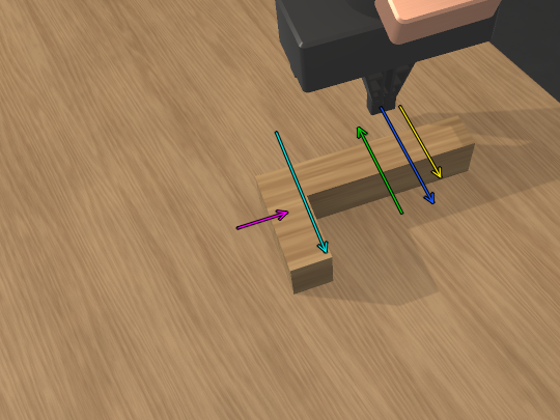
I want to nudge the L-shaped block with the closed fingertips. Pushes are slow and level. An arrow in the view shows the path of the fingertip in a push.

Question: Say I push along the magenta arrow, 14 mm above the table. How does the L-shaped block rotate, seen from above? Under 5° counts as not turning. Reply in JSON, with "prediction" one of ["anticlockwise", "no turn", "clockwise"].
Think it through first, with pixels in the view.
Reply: The push goes from (237, 228) to (286, 212).
In the view, it goes mostly right.
The center of mass is at (350, 190).
The push's line passes through the center of mass.
Pushing right, through the center of mass, slides it with almost no turn.
Answer: {"prediction": "no turn"}
